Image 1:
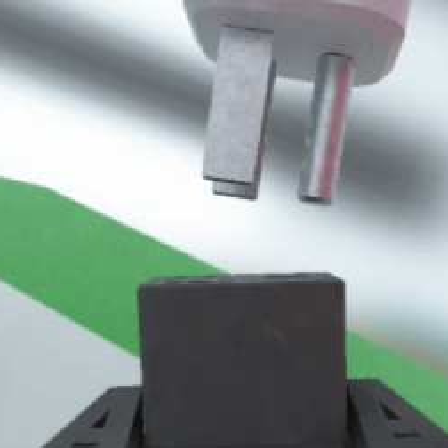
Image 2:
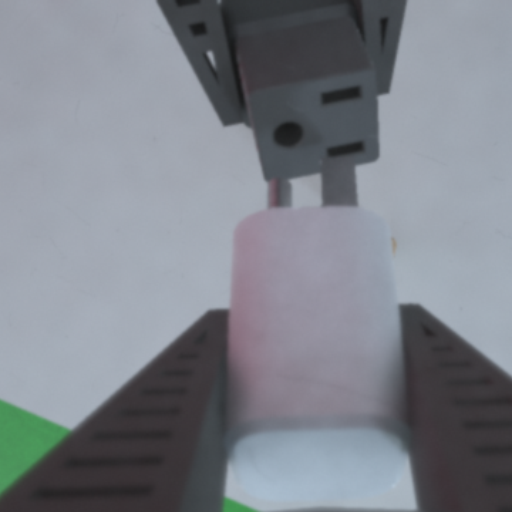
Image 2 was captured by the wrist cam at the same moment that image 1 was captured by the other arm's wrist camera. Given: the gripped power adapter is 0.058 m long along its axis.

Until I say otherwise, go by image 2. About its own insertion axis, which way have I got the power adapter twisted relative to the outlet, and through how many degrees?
Clockwise, through 4 degrees.
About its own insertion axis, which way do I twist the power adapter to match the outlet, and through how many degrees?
Counterclockwise, through 4 degrees.
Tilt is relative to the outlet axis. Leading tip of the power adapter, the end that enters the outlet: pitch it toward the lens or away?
Away
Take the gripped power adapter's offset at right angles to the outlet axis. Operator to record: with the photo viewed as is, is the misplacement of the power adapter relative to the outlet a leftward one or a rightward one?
Leftward
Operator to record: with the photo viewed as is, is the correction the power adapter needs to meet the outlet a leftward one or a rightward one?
Rightward
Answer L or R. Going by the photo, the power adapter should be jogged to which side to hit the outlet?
R
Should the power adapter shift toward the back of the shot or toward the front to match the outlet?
Toward the front
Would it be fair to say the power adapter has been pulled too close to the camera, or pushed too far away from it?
pushed
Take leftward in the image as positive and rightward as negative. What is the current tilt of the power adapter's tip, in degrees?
-11°
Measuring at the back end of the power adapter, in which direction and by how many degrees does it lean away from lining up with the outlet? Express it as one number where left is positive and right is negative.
+11°
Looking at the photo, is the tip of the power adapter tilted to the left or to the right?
To the right.
